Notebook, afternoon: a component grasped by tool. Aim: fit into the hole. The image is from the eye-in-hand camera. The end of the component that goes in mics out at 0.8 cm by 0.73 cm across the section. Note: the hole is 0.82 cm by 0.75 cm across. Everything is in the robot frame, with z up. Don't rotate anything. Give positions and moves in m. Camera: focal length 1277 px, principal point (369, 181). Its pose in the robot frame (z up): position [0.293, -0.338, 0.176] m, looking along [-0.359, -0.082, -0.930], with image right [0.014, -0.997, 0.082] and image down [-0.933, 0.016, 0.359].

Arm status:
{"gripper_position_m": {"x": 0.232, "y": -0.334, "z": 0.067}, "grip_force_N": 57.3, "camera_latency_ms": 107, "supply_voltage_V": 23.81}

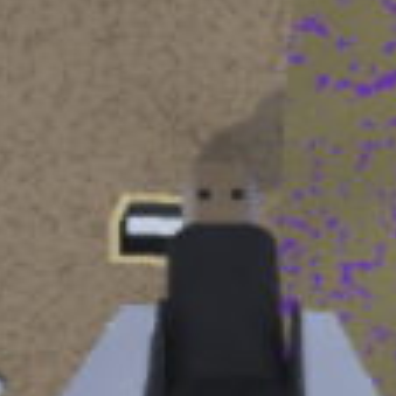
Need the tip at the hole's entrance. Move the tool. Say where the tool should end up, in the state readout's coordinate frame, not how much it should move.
{"x": 0.225, "y": -0.326, "z": 0.063}
